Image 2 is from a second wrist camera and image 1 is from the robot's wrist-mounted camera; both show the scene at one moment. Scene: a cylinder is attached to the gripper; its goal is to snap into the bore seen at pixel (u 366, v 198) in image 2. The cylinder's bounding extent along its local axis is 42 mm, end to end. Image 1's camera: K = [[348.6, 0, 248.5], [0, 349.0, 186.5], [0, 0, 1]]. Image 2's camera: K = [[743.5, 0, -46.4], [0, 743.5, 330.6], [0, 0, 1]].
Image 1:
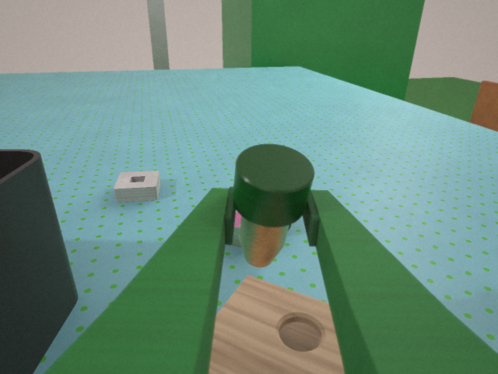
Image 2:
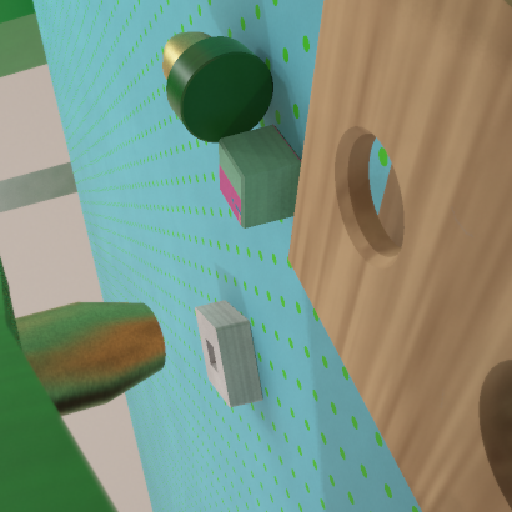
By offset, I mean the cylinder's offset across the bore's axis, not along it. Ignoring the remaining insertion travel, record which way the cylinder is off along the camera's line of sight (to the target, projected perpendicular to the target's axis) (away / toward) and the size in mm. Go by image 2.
Away, 14 mm

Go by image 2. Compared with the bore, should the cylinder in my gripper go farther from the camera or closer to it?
It should go closer to the camera.

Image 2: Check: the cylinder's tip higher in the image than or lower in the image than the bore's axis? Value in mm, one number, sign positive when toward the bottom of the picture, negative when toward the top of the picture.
12

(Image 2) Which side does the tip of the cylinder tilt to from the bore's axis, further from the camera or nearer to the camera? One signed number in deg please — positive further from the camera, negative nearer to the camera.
15
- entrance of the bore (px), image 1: [300, 331]
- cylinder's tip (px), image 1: [258, 255]
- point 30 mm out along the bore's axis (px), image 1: [306, 269]
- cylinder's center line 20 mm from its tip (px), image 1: [265, 217]
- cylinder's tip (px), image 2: [149, 336]
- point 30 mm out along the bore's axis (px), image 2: [142, 254]
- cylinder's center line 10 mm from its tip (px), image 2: [89, 353]
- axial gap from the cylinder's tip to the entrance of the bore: 30 mm
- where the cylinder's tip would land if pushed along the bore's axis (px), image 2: [347, 290]
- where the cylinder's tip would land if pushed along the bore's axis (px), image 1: [257, 315]
